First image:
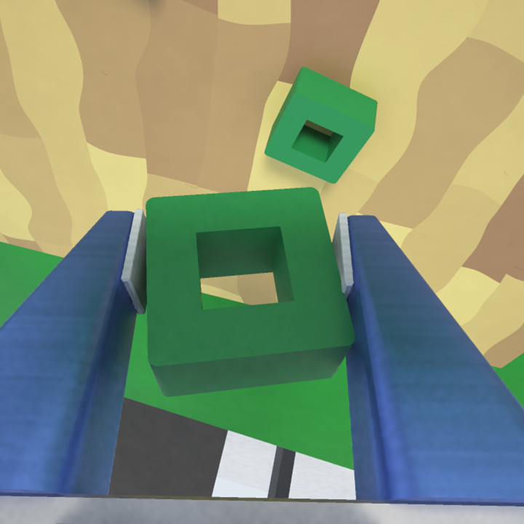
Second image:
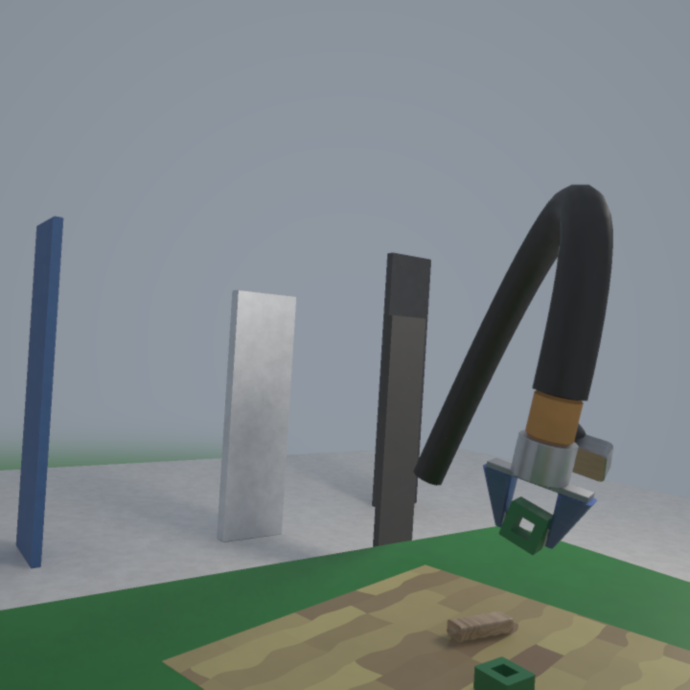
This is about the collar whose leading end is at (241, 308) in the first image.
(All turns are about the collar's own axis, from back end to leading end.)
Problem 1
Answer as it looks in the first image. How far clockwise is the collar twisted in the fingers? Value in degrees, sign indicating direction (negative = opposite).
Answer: -9
